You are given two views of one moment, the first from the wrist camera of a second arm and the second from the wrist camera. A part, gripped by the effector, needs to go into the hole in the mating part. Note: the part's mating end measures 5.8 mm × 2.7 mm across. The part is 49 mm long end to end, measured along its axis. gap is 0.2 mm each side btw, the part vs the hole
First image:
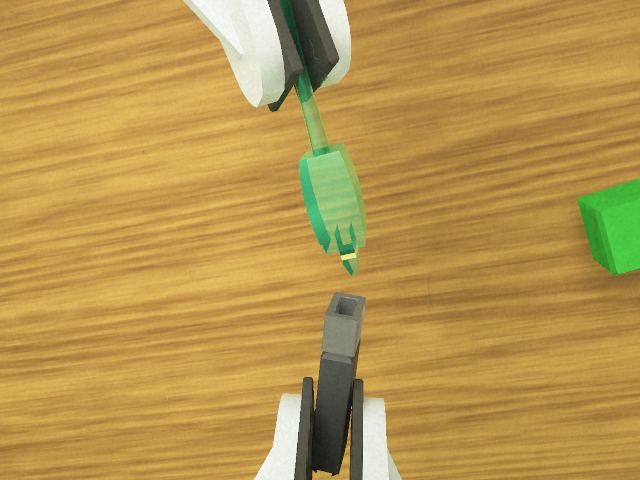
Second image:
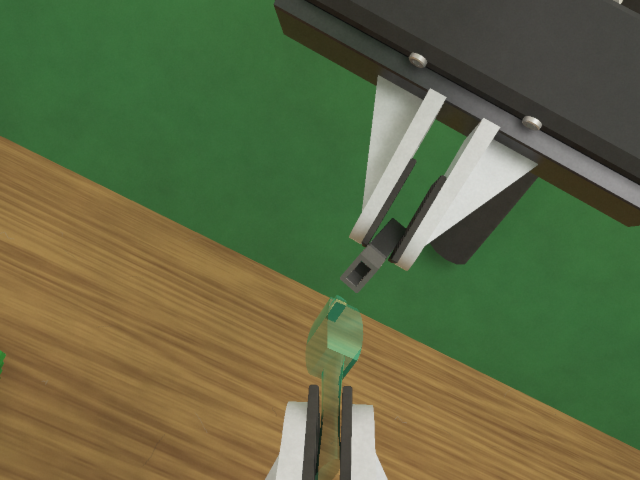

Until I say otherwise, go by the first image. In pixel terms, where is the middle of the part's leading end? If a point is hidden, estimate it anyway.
[355, 272]
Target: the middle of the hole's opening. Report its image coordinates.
[346, 305]
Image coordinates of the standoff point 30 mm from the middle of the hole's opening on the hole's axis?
[366, 135]
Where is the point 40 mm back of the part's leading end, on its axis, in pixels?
[295, 55]
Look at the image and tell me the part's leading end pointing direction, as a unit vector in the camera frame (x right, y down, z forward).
[0.27, 0.92, 0.28]
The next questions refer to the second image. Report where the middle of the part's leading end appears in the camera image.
[336, 299]
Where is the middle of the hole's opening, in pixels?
[358, 273]
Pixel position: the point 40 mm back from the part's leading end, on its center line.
[329, 431]
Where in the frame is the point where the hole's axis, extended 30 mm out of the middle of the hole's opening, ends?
[314, 327]
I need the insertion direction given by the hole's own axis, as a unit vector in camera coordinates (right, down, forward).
[0.34, -0.29, 0.89]
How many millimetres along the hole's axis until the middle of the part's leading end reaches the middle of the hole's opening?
2.8 mm
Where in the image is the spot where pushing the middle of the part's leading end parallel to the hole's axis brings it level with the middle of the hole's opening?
[339, 295]
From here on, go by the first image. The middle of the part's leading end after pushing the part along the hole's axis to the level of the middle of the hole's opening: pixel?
[353, 286]
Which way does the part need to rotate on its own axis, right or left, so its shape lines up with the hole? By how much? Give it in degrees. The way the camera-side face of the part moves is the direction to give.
Left, 6°
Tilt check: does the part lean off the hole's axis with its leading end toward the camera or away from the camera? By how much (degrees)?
Toward, 3°
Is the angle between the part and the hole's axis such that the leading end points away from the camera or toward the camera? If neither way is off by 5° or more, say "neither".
neither
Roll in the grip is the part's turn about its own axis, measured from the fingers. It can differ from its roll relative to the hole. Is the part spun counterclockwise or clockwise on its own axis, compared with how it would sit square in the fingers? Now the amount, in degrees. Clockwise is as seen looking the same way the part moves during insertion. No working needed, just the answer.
Clockwise, 27°
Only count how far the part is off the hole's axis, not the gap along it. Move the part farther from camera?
No
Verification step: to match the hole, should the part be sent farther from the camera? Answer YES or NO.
NO
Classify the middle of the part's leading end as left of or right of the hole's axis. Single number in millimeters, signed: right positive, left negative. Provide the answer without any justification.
1.0
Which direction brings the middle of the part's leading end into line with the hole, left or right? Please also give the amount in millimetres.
Left, 1.0 mm
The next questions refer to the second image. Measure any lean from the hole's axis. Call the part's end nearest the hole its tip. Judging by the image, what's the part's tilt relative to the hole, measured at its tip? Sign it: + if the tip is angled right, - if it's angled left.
-17°
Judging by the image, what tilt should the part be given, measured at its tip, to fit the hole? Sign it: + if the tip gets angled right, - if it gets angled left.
17°
